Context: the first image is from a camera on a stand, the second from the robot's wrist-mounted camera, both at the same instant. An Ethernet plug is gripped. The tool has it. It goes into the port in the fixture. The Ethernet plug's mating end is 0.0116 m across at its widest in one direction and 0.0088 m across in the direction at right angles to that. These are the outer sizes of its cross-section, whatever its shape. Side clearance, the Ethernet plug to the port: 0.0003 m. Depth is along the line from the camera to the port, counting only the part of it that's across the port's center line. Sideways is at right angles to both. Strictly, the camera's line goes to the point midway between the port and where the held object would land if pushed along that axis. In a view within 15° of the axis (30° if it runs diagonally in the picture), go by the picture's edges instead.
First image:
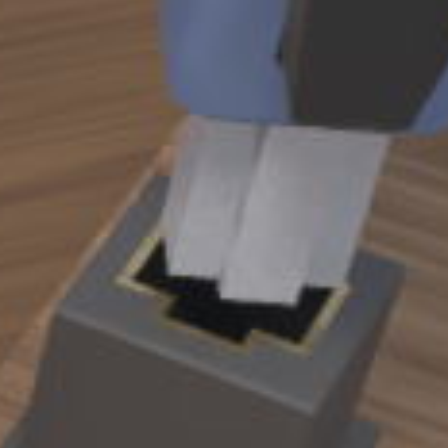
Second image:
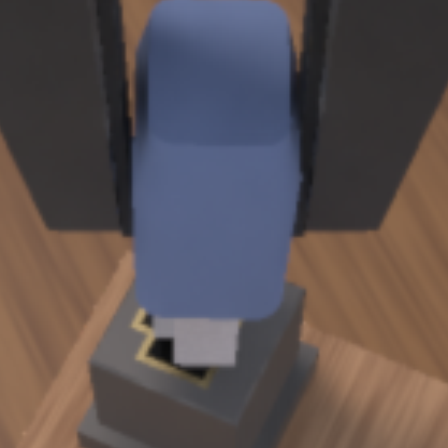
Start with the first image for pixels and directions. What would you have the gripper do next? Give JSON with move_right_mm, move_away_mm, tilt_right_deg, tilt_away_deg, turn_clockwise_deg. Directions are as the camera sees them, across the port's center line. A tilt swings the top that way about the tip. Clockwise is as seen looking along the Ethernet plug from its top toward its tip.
{"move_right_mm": -0.5, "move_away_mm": -0.8, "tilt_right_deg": 1, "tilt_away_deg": -2, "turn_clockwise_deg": 25}
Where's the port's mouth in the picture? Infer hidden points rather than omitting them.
[233, 284]
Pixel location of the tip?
[250, 254]
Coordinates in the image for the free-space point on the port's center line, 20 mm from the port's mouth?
[310, 42]
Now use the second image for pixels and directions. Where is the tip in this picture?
[204, 318]
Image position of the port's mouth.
[197, 323]
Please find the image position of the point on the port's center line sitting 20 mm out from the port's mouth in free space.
[195, 220]
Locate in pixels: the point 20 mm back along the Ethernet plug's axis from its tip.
[210, 211]
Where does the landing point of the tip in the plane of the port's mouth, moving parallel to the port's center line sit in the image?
[204, 328]
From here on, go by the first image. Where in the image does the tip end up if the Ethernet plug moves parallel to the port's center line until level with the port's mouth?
[242, 279]
